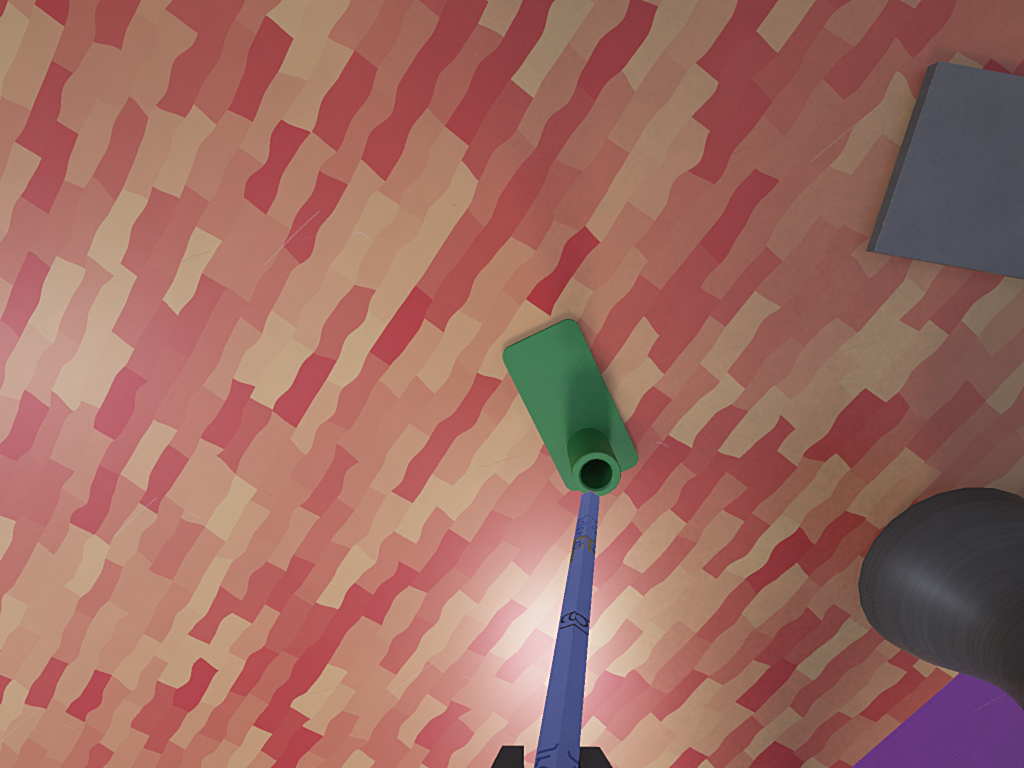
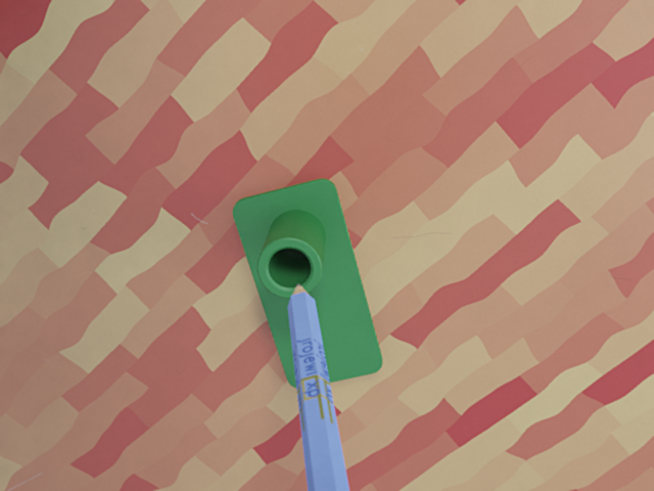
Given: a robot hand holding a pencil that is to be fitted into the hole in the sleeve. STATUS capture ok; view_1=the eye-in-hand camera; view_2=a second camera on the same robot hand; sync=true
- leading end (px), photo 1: (591, 490)
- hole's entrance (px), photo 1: (596, 474)
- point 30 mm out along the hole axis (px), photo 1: (608, 511)
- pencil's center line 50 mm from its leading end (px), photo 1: (583, 554)
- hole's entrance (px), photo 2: (289, 269)
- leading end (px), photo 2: (298, 284)
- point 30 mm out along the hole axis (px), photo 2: (278, 313)
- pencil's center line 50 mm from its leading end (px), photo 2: (315, 401)
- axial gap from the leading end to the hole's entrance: 12 mm
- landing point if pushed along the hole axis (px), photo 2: (301, 268)
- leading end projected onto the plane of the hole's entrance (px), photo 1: (587, 477)

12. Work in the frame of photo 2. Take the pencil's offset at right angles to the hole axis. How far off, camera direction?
1 mm too close to the camera.

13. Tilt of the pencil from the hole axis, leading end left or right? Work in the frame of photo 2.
left

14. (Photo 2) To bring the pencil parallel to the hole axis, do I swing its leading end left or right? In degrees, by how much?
right, 10 degrees

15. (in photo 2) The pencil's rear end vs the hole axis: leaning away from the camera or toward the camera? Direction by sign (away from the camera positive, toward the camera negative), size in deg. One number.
+5

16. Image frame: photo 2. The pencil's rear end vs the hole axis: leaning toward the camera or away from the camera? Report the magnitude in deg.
away, 5 degrees
